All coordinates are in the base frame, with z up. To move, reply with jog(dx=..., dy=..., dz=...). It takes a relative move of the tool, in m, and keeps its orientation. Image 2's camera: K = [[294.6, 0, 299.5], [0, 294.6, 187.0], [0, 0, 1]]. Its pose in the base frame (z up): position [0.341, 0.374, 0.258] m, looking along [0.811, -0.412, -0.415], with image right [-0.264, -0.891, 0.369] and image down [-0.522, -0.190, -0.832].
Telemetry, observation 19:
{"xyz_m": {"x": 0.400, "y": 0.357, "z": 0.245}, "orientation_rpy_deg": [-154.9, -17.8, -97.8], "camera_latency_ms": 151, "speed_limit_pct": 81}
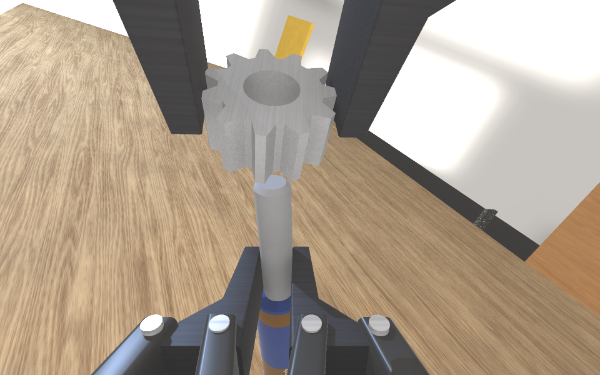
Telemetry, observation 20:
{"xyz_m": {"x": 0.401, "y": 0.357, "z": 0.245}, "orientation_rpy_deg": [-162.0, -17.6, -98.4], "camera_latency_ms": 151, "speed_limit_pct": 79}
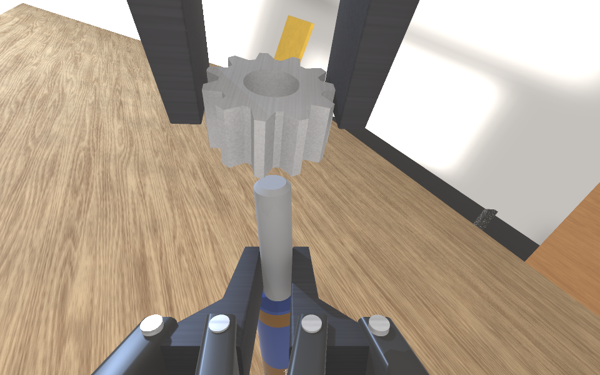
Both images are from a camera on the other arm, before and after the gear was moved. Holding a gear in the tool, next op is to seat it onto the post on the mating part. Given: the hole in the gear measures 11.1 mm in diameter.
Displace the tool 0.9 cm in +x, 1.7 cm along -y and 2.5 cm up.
jog(dx=0.009, dy=-0.017, dz=0.025)
